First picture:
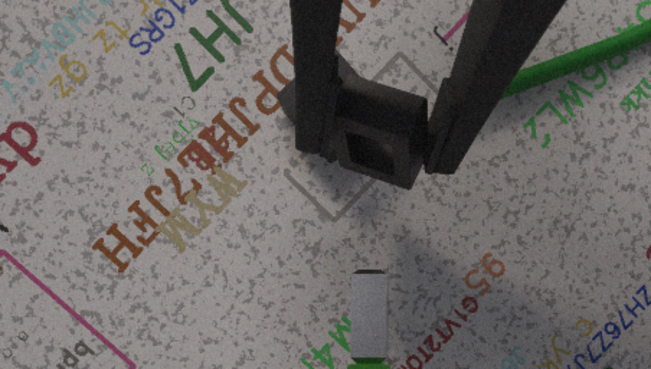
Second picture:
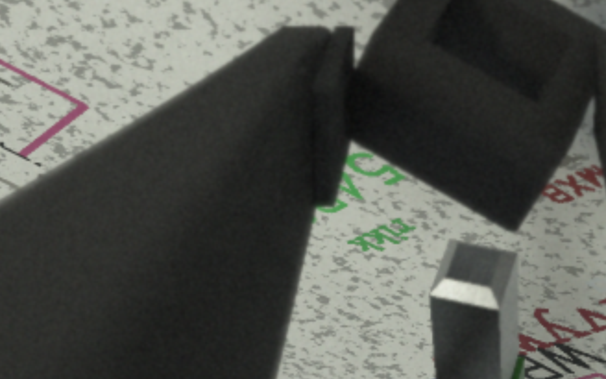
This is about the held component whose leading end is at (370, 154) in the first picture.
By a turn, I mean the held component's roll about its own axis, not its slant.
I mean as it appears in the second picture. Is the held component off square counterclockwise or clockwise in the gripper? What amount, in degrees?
clockwise, 19 degrees
